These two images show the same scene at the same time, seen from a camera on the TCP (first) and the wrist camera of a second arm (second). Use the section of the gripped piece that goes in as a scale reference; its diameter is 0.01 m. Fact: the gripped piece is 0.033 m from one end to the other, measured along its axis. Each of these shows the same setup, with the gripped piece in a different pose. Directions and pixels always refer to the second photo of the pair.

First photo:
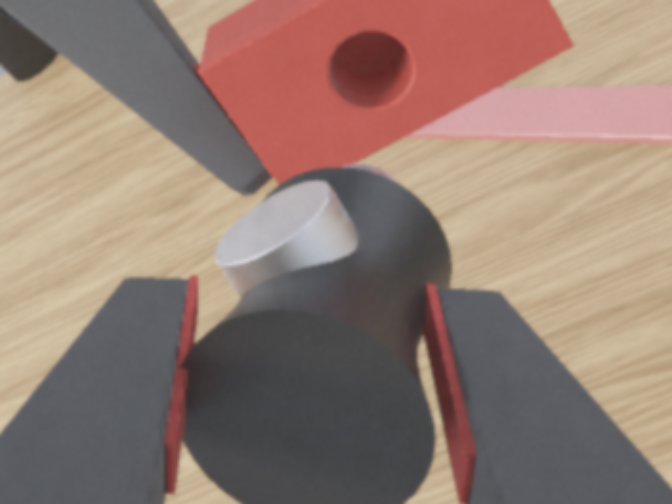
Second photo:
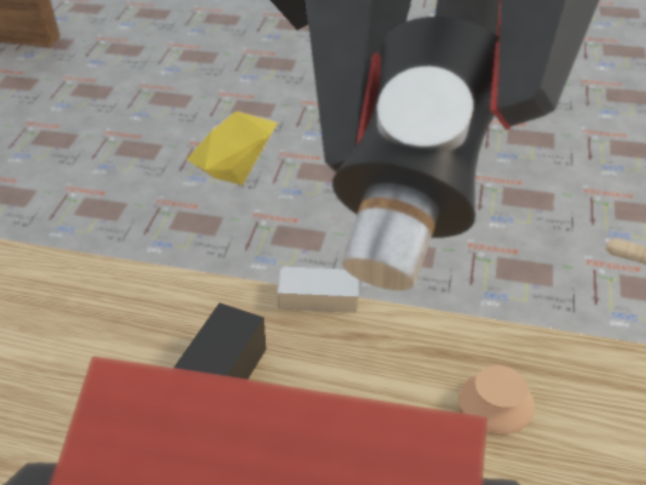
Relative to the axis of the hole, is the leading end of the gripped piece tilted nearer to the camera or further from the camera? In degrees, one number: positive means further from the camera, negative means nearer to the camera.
9

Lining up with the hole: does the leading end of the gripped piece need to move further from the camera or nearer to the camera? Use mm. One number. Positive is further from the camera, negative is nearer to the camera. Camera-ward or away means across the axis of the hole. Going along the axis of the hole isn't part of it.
-3.2

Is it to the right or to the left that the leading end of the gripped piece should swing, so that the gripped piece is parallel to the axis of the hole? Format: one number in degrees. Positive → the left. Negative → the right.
-9
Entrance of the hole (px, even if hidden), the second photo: (307, 420)
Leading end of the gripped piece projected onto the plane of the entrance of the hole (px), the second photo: (352, 436)
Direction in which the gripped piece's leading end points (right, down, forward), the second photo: [-0.34, 0.91, -0.25]

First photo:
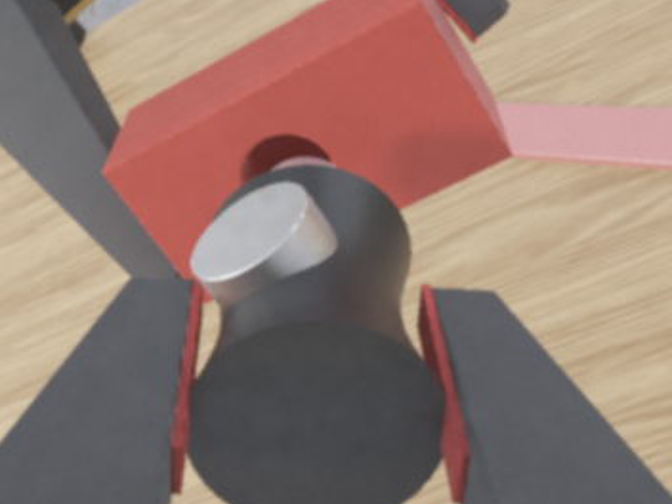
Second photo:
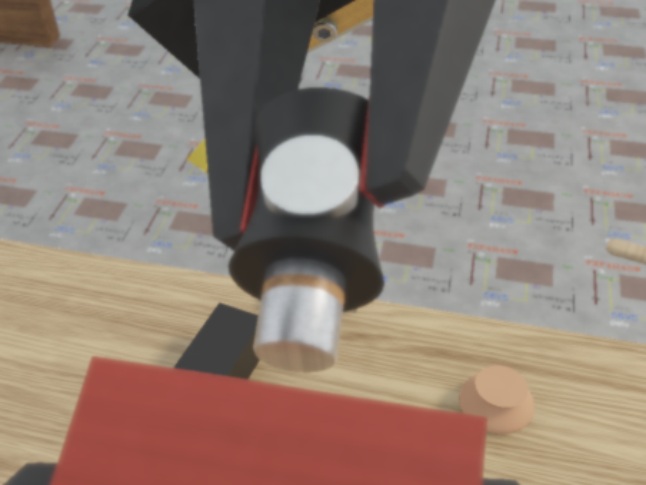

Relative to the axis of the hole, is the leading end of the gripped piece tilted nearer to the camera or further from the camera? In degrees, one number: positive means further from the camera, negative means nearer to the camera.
-1

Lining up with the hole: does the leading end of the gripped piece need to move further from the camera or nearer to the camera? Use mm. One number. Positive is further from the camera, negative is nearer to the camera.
0.2

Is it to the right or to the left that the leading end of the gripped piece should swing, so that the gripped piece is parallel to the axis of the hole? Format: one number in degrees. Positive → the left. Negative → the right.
3
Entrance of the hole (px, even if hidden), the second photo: (307, 420)
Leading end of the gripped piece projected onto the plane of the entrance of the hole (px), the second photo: (283, 415)
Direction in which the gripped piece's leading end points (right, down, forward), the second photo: [-0.15, 0.89, -0.43]

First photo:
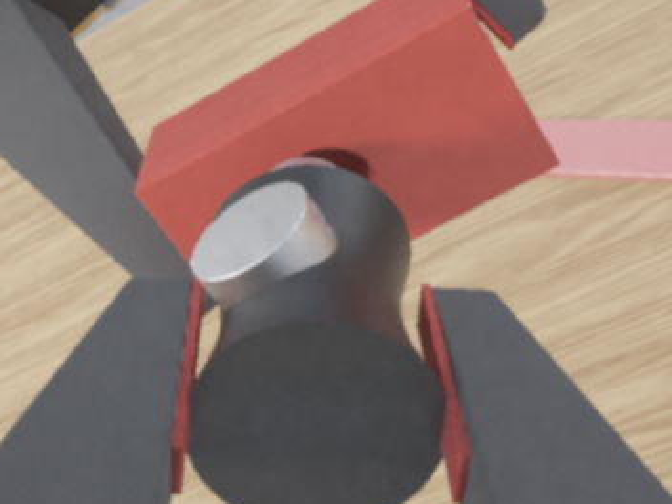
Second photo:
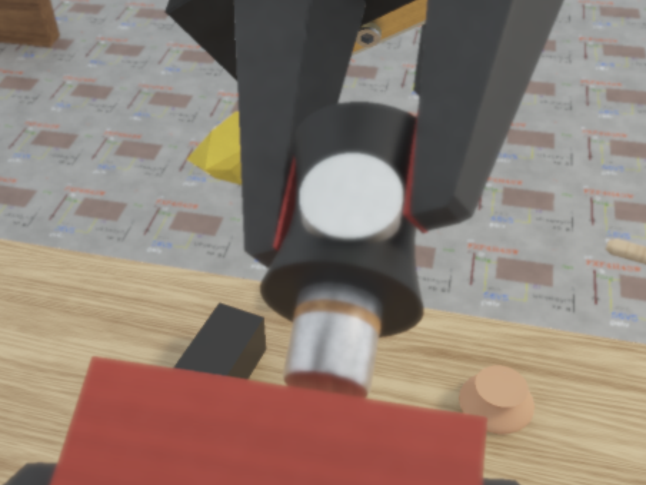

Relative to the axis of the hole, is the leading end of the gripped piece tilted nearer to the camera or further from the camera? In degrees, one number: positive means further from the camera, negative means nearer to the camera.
0

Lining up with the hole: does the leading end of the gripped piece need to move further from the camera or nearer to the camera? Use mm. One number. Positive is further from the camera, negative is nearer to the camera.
2.7

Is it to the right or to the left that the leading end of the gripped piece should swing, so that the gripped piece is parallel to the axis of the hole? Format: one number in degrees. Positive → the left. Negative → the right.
0
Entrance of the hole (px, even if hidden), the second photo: (307, 420)
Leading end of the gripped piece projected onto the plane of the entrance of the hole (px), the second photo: (320, 416)
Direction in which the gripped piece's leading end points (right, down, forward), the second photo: [-0.20, 0.89, -0.41]

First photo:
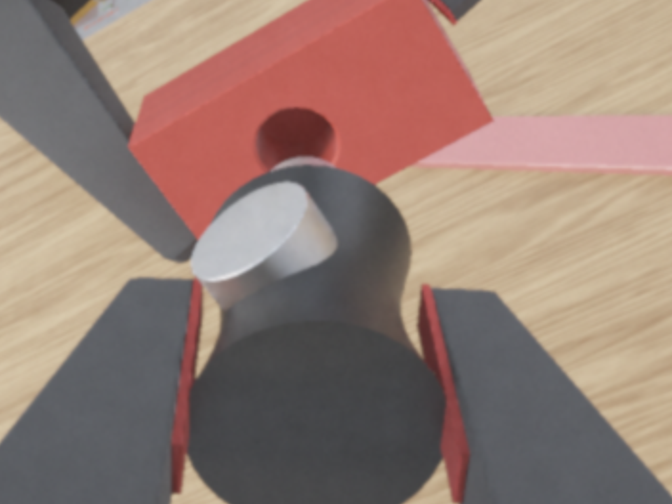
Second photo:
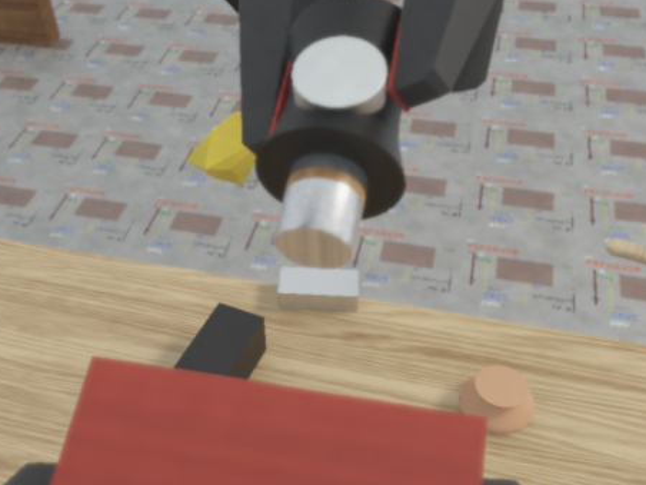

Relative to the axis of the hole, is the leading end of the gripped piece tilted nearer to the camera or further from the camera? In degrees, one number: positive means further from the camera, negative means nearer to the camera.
0

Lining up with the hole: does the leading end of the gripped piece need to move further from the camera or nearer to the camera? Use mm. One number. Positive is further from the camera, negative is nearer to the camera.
3.2

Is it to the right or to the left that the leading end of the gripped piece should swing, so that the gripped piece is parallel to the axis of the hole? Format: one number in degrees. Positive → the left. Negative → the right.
-1
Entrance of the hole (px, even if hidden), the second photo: (307, 420)
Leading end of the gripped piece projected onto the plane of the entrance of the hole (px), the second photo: (282, 407)
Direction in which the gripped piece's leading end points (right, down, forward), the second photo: [-0.22, 0.88, -0.41]

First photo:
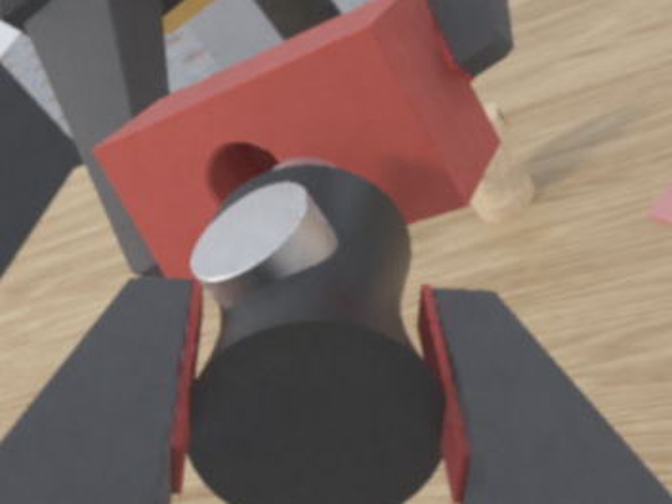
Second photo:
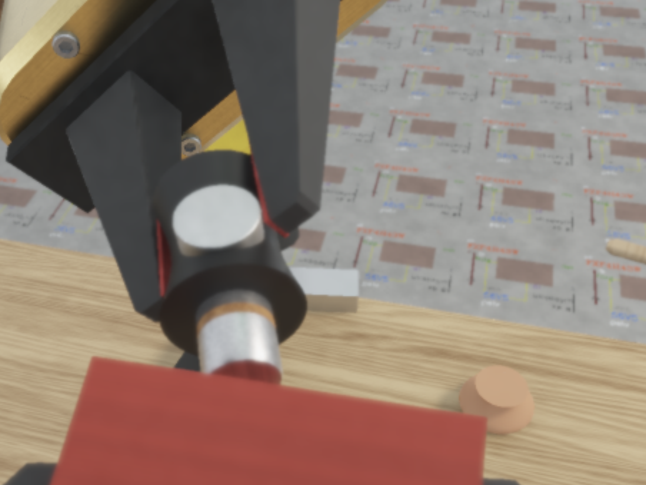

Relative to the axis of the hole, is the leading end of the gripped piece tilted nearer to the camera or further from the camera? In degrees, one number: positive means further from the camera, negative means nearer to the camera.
-16

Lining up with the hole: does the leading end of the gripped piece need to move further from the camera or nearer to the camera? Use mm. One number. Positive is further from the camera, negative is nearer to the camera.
-3.6

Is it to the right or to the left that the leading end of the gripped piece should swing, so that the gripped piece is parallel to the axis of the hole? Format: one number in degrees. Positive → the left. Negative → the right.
18
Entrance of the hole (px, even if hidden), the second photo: (307, 420)
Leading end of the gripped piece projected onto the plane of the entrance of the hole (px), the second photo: (236, 414)
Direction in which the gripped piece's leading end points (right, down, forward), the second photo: [0.12, 0.76, -0.64]
